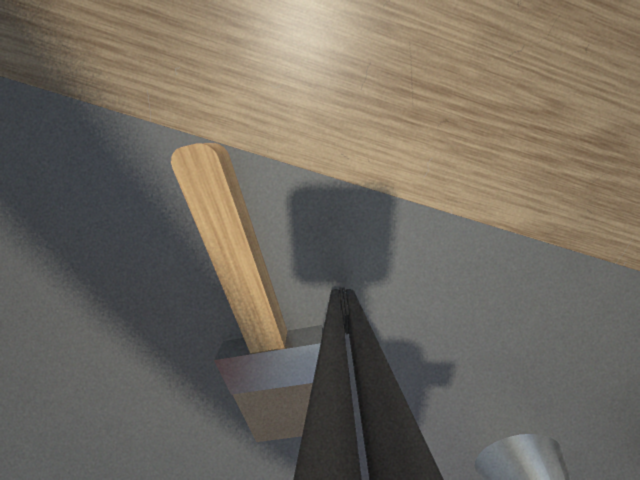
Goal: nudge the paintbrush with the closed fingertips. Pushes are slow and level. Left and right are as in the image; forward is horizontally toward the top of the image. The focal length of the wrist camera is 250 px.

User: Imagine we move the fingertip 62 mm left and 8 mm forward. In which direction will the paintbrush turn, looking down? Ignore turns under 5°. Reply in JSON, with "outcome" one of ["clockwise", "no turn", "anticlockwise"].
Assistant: {"outcome": "anticlockwise"}
